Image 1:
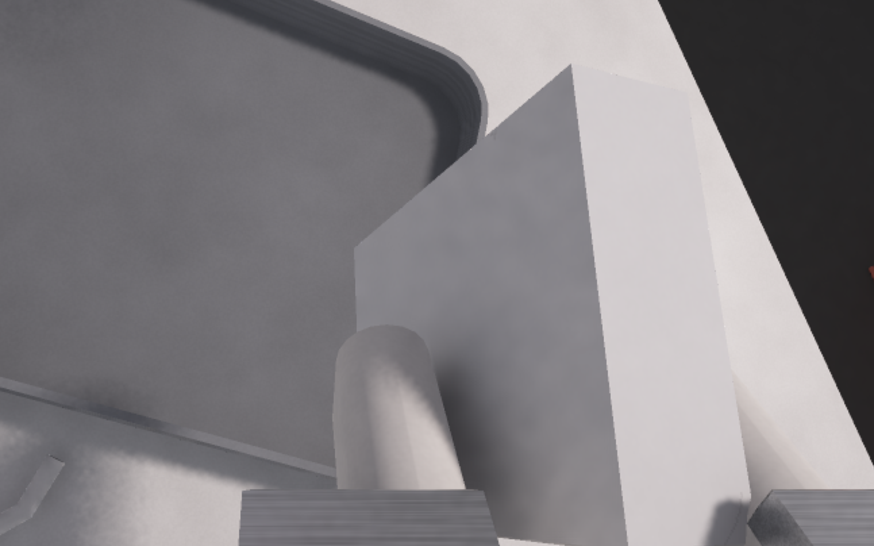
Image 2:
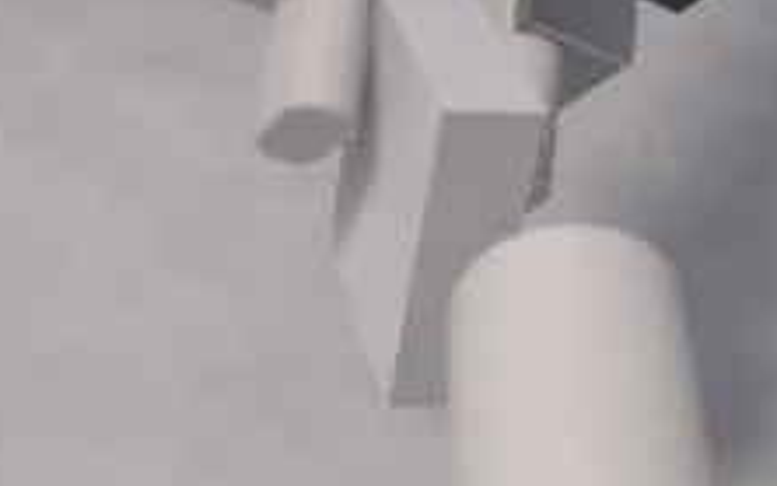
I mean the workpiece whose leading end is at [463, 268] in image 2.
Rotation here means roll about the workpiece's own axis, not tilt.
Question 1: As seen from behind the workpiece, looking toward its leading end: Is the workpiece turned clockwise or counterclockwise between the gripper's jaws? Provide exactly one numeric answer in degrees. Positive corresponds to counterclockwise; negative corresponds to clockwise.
-19
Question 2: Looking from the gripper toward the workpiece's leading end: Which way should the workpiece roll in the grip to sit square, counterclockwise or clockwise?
counterclockwise
